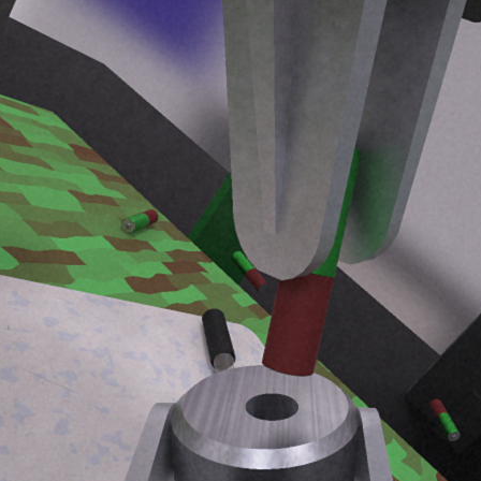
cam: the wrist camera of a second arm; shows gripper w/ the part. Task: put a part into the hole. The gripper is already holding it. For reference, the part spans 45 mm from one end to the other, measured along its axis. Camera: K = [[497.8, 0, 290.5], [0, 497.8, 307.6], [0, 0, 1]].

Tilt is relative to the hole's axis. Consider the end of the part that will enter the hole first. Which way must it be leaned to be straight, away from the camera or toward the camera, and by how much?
Away from the camera, 13.4°
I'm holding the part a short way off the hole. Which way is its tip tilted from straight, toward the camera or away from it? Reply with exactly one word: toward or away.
toward
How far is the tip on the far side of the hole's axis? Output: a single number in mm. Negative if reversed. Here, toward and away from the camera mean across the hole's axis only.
-3.1
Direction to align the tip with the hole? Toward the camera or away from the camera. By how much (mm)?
away, 3.1 mm
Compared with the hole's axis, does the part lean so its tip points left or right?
left
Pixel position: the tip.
(287, 369)
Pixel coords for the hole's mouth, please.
(271, 406)
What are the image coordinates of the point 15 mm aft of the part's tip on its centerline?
(303, 295)
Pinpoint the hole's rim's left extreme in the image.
(245, 405)
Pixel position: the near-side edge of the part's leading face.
(288, 375)
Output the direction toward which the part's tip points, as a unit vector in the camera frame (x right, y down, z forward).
[-0.21, 0.97, 0.09]
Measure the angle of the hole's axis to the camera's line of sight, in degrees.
59.8°
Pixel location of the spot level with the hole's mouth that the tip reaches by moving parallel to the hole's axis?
(285, 414)
